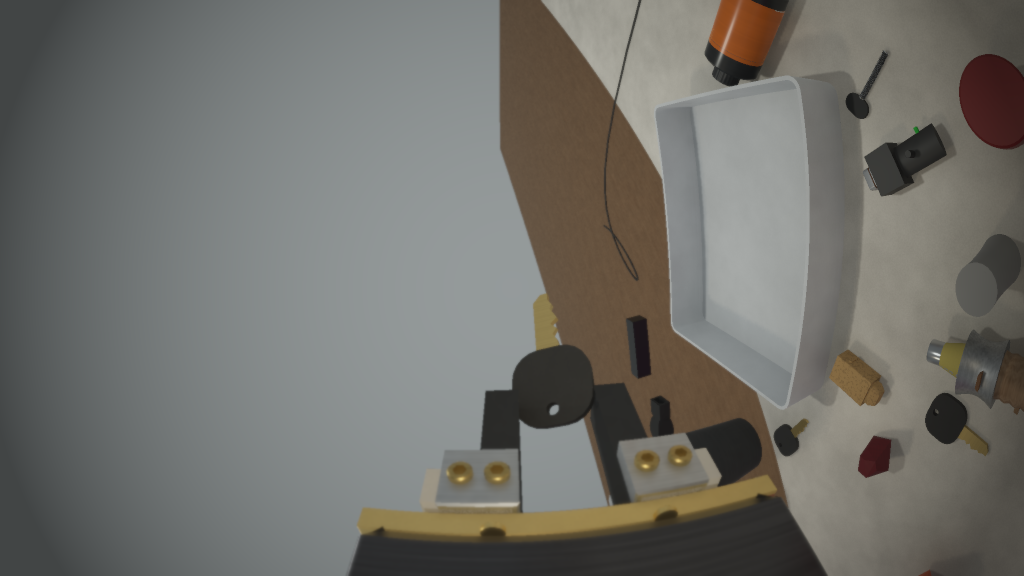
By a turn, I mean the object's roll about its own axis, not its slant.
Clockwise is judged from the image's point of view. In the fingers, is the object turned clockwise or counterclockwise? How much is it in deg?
22° counterclockwise
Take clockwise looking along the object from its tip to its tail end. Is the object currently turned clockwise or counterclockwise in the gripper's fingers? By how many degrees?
22° clockwise
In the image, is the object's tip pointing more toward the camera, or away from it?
Away
